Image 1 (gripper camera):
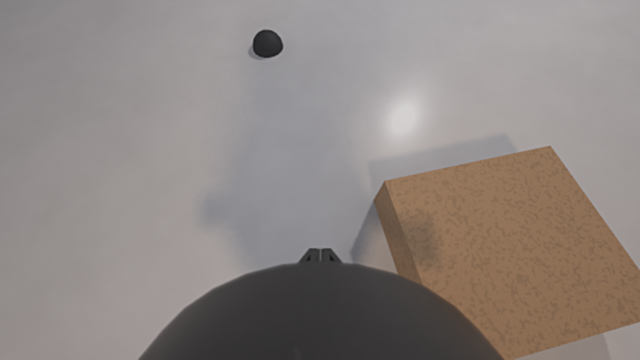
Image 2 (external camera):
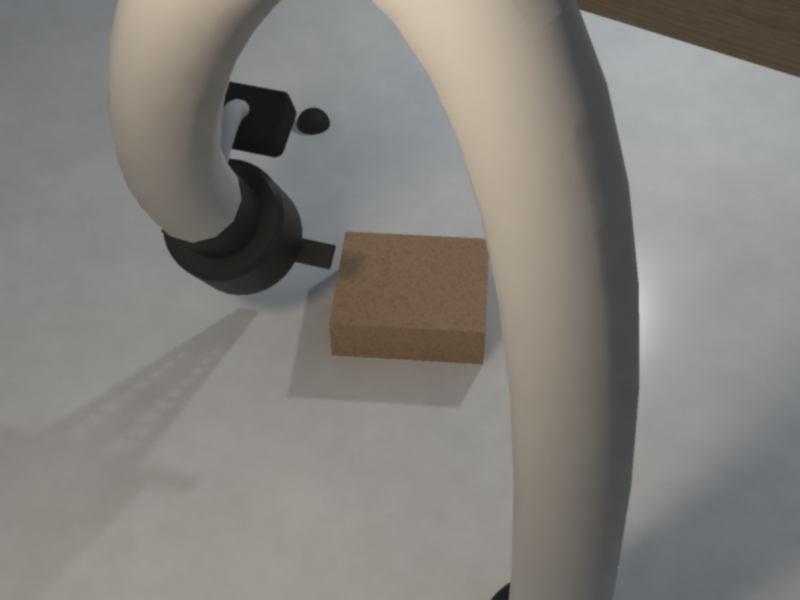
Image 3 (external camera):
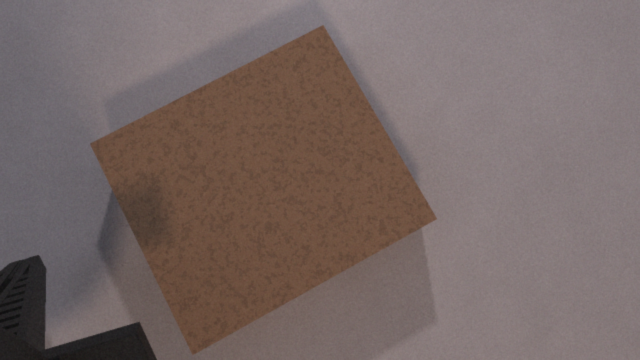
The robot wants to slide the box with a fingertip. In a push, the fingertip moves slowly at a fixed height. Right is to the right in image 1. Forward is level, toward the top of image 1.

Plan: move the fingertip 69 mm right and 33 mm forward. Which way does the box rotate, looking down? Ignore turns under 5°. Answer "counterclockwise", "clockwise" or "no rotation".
clockwise
